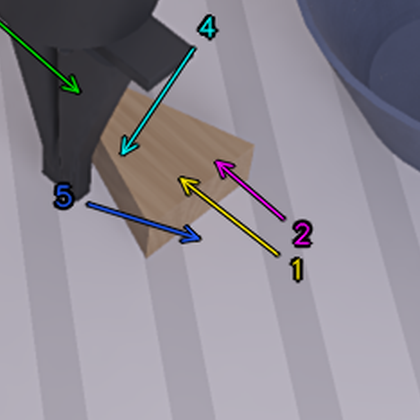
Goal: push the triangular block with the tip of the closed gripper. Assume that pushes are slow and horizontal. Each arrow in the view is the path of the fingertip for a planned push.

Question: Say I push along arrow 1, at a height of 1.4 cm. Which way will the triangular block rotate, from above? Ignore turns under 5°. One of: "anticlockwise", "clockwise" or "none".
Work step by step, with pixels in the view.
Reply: The push goes from [277, 254] to [181, 179].
In the view, it goes mostly left.
The center of mass is at [149, 157].
The push's line passes through the center of mass.
Pushing left, through the center of mass, slides it with almost no turn.
Answer: none
